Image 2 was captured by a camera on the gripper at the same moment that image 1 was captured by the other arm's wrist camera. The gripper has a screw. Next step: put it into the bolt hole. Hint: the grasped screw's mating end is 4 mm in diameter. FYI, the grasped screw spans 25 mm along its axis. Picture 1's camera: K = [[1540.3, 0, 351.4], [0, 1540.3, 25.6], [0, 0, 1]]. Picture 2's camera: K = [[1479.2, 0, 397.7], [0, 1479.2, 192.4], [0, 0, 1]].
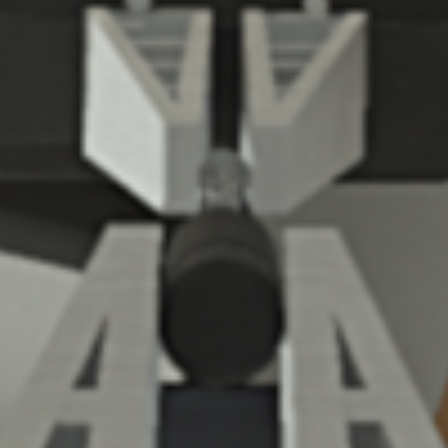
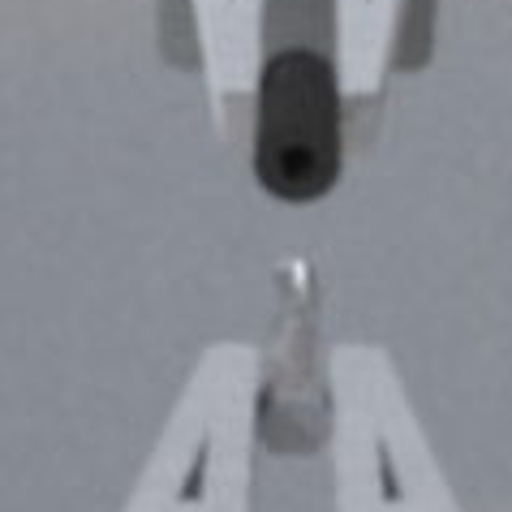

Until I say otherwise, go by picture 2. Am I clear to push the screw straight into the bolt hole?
Yes. It's lined up and straight, so guide it straight in.
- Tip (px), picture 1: (223, 210)
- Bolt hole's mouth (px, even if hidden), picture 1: (222, 260)
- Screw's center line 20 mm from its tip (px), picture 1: (224, 181)
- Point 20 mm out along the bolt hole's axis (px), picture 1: (223, 220)
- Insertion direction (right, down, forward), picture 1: [0.08, 0.06, -1.00]
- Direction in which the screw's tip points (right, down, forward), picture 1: [0.07, 0.06, -1.00]
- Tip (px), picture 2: (295, 277)
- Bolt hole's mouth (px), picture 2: (297, 163)
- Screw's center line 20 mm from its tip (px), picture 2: (294, 394)
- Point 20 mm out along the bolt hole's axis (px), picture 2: (295, 249)
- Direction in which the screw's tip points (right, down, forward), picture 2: [-0.06, -0.45, 0.89]
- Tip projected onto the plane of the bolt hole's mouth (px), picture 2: (297, 163)
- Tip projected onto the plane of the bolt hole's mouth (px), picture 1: (222, 260)

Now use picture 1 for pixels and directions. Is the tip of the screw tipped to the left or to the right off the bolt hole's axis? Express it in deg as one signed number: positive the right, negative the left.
0
